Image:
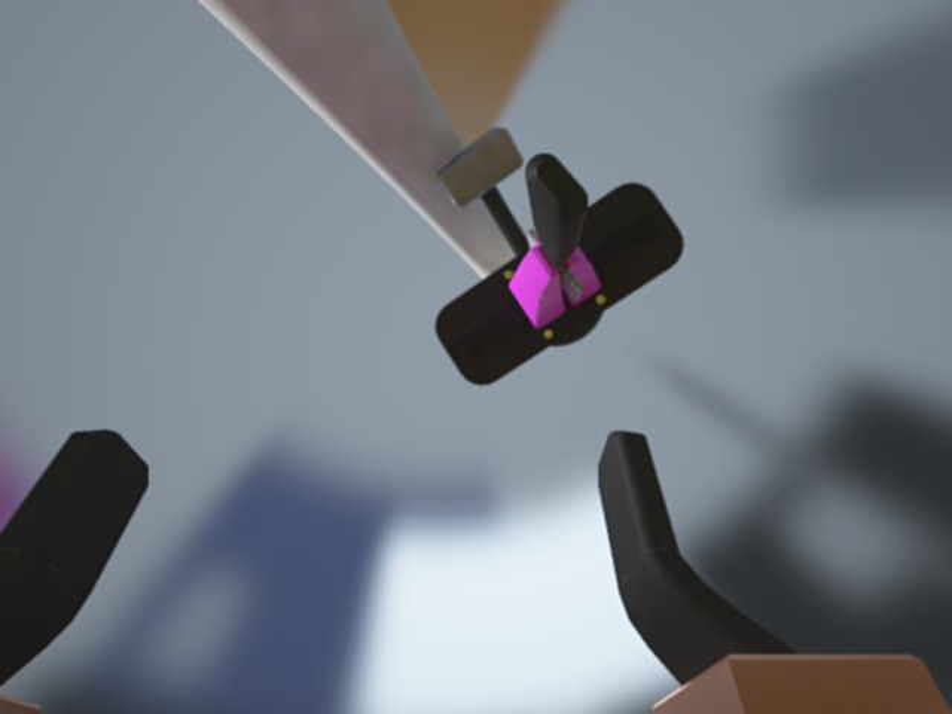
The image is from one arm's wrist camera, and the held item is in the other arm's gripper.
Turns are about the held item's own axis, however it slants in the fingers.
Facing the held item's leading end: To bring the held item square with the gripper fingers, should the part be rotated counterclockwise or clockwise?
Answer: Clockwise
